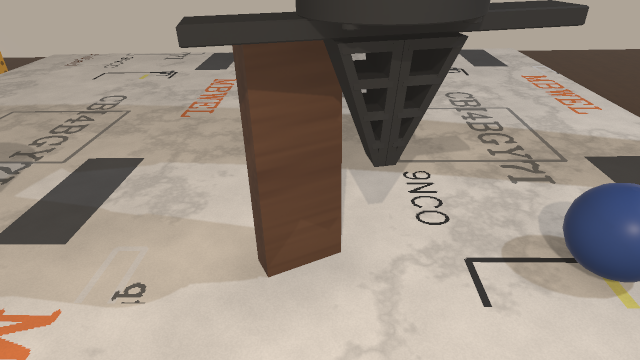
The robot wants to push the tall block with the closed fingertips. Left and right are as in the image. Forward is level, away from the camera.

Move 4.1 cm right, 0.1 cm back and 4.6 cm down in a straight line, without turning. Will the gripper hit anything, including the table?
No.
